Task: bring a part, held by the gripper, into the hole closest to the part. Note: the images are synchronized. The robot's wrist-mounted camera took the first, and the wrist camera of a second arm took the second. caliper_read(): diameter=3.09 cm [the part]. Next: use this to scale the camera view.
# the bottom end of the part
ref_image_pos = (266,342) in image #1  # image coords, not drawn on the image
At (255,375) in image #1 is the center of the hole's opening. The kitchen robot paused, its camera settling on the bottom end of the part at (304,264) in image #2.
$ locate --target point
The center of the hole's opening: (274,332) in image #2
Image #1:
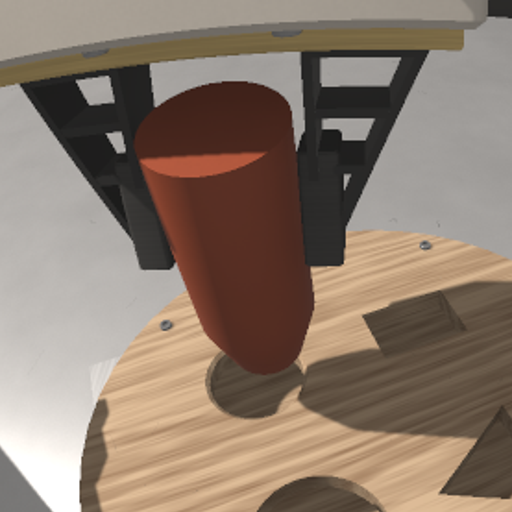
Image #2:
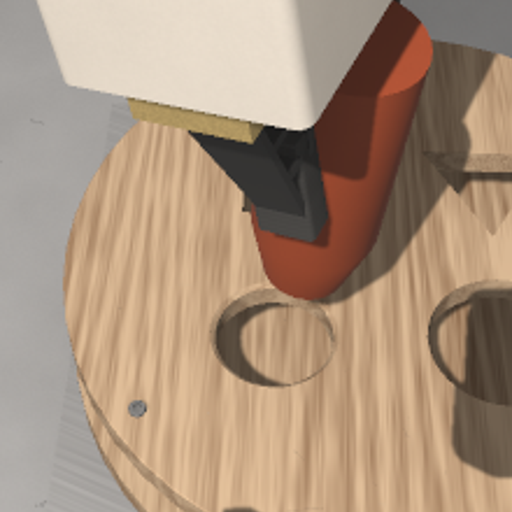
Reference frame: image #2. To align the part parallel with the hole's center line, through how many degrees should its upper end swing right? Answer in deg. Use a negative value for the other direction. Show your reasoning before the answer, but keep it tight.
Tip at (304,264)
50 mm back along its center line: (335,129)
If it were straight, that would be at (312,122)
The difference has a component of 23.1 px right
At about 4.61 px/mm, that's 23.1 / 4.61 = 5.0 mm
Its upper end leans asin(5.0 / 50) = 6° that way, so its tip points left
Final answer: -6

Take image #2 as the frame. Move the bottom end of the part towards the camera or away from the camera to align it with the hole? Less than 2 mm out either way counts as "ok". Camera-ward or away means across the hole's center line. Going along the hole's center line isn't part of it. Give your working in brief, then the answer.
Image #2: tip at (304,264), hole at (274,332)
Image #1: tip at (266,342), hole at (255,375)
Let g be the gap along the axis, d the offset away from image #2's camera, and s the offset to the right in image #2
s ≈ 7.0 mm
In image #2 it looks 17.1 mm out along the axis: 0.57 g + 0.82 d - 0.02 s = 17.1
In image #1 it looks 5.6 mm across the axis (right is positive): 1.0 d + 0.04 s = 5.6
Solving: g = 22.6 mm, d = 5.3 mm
Final answer: towards

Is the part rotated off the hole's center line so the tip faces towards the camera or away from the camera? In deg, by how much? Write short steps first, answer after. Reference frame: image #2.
If it were straight, the part would be seen about 38° from end-on
It's seen about 37° from end-on
Its upper end leans 38 - 37 = 1° towards the camera, so its tip points away from the camera
Final answer: away, 1 deg
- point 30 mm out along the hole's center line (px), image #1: (238,313)
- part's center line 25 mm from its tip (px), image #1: (252,289)
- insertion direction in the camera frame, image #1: [0.00, 0.66, 0.75]
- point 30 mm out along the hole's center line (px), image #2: (276,261)
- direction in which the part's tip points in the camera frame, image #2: [-0.11, 0.59, 0.80]
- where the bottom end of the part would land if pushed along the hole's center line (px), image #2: (301,317)
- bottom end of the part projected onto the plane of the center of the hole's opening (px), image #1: (277,387)

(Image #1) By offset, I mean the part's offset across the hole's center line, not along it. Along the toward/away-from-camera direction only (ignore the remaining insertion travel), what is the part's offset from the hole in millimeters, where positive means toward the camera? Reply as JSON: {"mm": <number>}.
{"mm": 6.6}

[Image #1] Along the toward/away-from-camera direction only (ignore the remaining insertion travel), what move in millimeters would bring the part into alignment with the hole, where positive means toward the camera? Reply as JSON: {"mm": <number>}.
{"mm": -6.6}
